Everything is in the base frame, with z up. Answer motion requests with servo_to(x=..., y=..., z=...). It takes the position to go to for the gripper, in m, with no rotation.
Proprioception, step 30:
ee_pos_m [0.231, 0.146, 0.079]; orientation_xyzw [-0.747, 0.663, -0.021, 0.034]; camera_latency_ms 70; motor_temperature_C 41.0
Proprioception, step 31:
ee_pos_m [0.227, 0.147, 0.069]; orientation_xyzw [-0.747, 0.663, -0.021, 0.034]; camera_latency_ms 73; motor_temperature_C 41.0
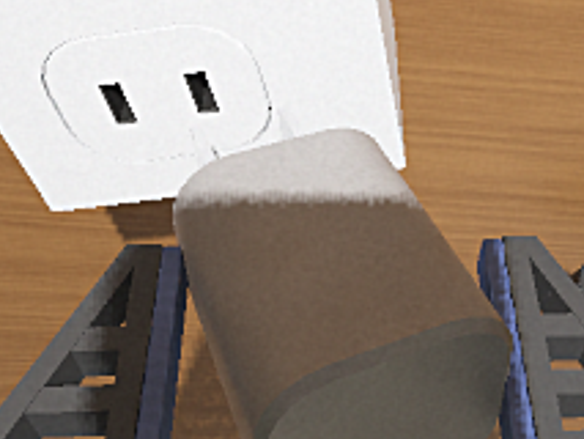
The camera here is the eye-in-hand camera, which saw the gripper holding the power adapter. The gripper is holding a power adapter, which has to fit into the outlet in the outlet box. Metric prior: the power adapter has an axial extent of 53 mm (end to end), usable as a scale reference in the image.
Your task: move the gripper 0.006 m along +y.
servo_to(x=0.227, y=0.153, z=0.069)
